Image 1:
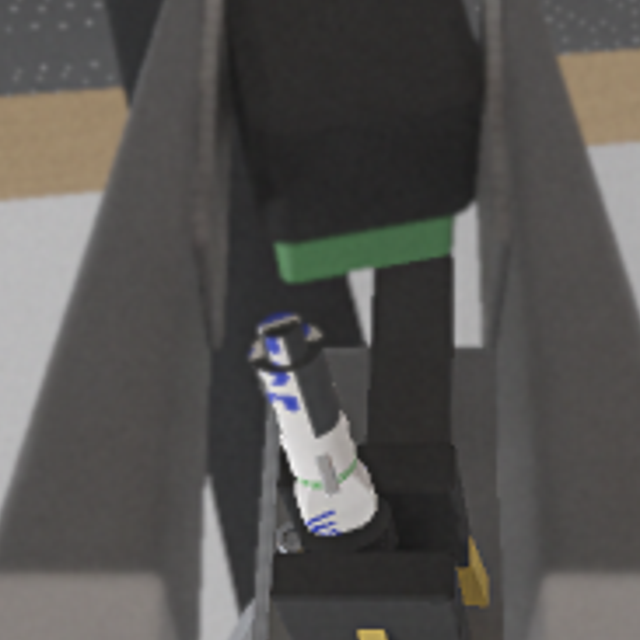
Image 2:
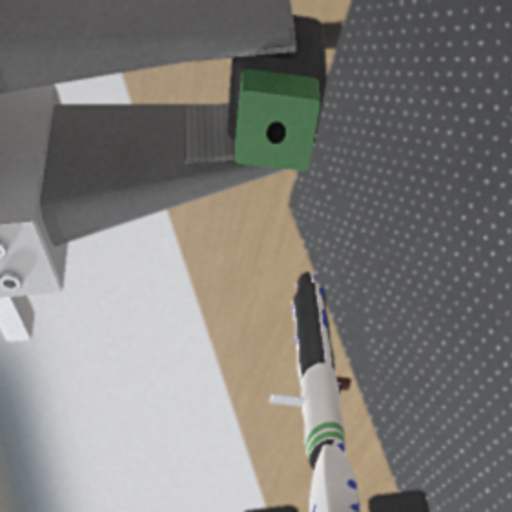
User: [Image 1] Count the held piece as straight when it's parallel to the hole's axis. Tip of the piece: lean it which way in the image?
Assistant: Right
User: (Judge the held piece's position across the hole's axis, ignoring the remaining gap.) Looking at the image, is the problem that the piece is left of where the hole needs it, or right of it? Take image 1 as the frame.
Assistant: It's left of it.
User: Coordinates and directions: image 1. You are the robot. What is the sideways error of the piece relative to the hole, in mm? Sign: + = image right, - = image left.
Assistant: -7.0 mm
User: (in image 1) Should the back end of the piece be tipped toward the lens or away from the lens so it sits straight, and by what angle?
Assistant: Toward the lens, 3°
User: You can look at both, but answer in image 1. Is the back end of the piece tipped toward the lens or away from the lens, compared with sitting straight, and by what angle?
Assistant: Away from the lens, 3°
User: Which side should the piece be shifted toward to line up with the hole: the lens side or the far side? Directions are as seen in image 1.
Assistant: the lens side
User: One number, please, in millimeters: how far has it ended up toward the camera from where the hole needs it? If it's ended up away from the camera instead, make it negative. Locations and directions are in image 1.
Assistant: -4.3 mm
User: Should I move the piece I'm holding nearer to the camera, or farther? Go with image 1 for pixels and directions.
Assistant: I should move it nearer.
